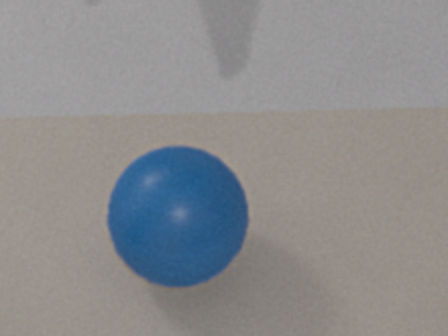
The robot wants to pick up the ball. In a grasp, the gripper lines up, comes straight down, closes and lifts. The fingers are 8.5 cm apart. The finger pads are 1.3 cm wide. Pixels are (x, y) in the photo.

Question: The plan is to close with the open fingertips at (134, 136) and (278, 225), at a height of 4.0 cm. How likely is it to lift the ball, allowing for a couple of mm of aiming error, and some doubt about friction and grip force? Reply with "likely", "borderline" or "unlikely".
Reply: borderline
